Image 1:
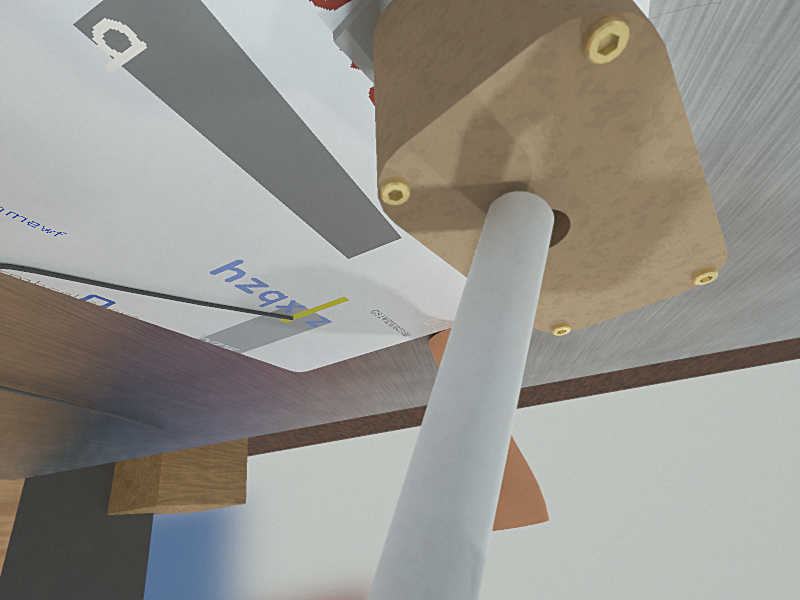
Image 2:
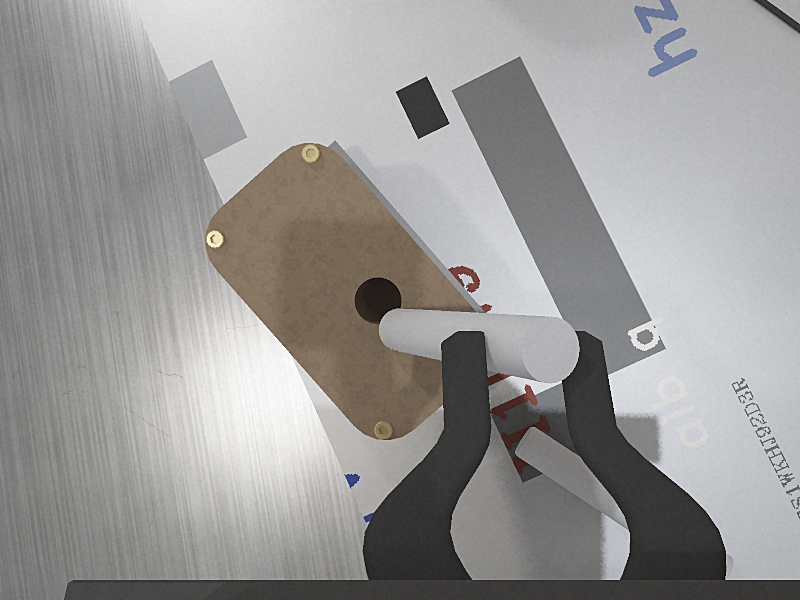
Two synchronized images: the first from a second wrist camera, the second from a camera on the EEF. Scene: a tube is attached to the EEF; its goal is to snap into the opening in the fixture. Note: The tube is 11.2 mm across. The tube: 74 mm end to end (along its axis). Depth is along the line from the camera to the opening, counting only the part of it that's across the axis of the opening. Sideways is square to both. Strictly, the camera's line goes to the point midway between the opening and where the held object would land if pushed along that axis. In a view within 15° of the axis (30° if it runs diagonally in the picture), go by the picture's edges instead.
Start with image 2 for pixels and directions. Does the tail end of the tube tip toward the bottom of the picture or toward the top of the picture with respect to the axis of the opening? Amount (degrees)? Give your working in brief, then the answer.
Tip at (397, 329)
50 mm back along its center line: (484, 341)
If it were straight, that would be at (390, 354)
The difference has a component of 11.0 px toward the top of the picture
At about 5.06 px/mm, that's 11.0 / 5.06 = 2.2 mm
Its tail end leans asin(2.2 / 50) = 3° that way, so its tip points toward the bottom of the picture
So: 3° up
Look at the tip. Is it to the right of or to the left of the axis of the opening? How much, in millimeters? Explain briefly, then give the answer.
Tip at (397, 329), opening at (378, 300)
Gap along the axis ≈ 2.0 mm
Pushed straight in, it lands at (397, 328)
Its miss has a component of 19.8 px to the right
Scale that way ≈ 3.73 px/mm
Offset = 19.8 / 3.73 = 5.3 mm
So: 5.3 mm right
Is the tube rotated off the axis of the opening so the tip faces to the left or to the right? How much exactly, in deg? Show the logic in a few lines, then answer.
Tip at (397, 329)
50 mm back along its center line: (484, 341)
If it were straight, that would be at (390, 354)
The difference has a component of 94.8 px to the right
At about 5.09 px/mm, that's 94.8 / 5.09 = 18.6 mm
Its tail end leans asin(18.6 / 50) = 22° that way, so its tip points to the left
So: 22° left
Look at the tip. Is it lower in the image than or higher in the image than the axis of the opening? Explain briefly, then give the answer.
Tip at (397, 329), opening at (378, 300)
Gap along the axis ≈ 2.0 mm
Pushed straight in, it lands at (397, 328)
Its miss has a component of 27.8 px toward the bottom of the picture
Scale that way ≈ 3.72 px/mm
Offset = 27.8 / 3.72 = 7.5 mm
So: Lower
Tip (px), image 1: (521, 213)
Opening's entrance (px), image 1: (536, 232)
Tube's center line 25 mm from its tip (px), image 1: (489, 336)
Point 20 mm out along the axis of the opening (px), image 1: (564, 322)
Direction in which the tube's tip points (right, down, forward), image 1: [0.32, -0.82, 0.48]
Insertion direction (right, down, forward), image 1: [-0.05, -0.84, 0.54]
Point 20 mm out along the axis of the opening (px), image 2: (373, 305)
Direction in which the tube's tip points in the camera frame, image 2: [-0.35, -0.01, 0.94]
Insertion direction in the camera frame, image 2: [0.02, -0.05, 1.00]
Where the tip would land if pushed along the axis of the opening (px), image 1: (518, 205)
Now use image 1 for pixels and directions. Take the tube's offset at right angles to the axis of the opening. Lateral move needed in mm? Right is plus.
1.6 mm
